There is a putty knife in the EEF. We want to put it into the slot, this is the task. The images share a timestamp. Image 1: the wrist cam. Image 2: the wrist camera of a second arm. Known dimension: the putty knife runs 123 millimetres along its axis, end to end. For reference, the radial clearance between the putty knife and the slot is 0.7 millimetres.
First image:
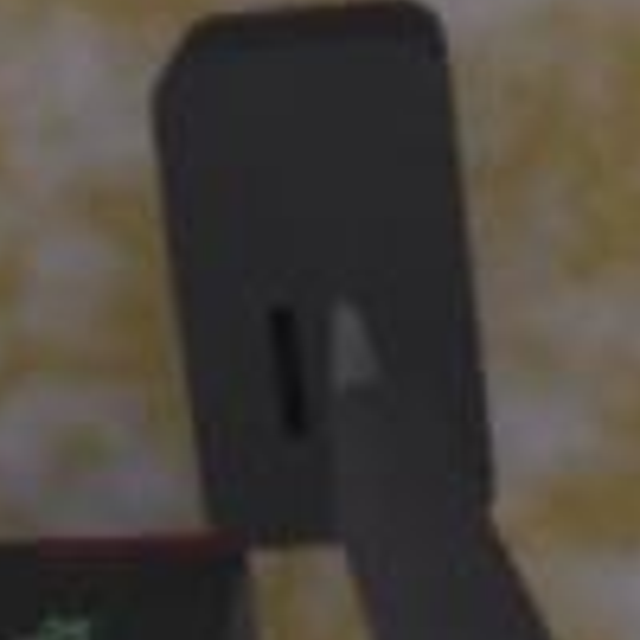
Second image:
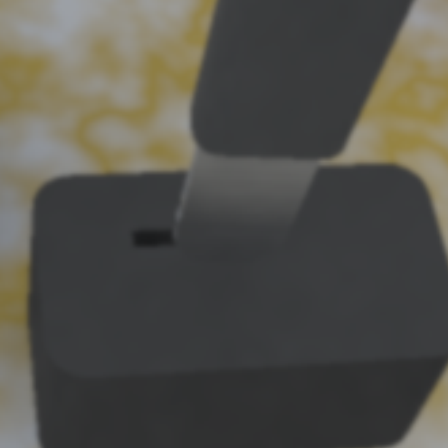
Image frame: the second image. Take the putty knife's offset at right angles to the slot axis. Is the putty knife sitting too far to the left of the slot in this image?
No
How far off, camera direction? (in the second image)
5.1 mm too close to the camera.
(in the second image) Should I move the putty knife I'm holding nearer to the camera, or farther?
I should move it farther.
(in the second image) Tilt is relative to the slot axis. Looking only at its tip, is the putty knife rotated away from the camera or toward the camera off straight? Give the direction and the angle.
Away from the camera, 8°
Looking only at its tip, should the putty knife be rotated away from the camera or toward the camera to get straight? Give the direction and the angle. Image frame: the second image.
Toward the camera, 8°
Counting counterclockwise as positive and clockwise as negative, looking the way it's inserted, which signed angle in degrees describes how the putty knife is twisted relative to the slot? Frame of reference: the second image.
-5°
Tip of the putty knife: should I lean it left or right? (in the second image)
Right.
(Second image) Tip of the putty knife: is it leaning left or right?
Left.
